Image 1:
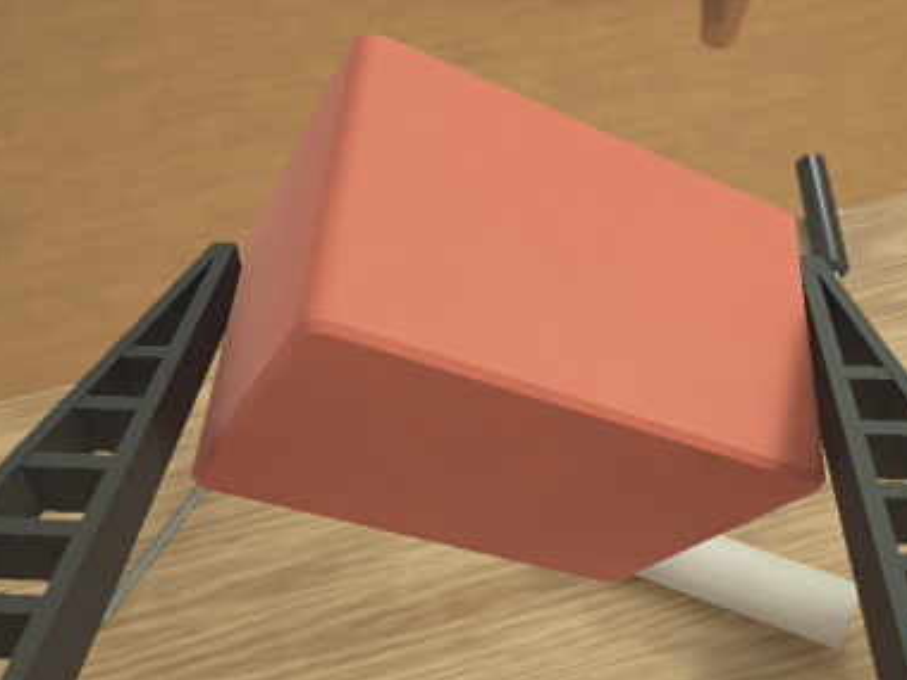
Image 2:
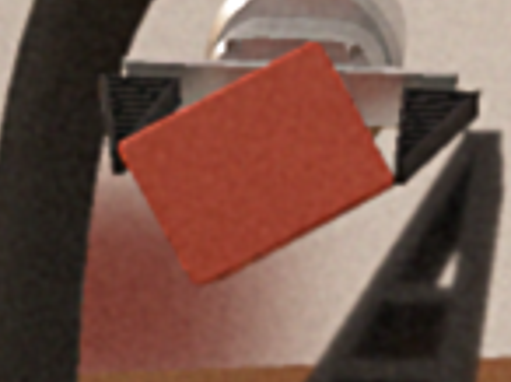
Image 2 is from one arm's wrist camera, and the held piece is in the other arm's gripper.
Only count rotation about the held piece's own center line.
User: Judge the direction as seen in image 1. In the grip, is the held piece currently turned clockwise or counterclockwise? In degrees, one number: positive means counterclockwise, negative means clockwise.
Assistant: -30.5
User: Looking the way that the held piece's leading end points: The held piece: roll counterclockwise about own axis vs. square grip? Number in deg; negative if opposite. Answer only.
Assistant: -30.5
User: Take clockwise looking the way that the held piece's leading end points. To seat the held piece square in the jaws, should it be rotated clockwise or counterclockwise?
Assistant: Counterclockwise
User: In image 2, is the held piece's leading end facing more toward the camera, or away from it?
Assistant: Toward
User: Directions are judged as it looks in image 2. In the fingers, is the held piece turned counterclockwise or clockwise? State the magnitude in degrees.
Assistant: Counterclockwise, 30.5°
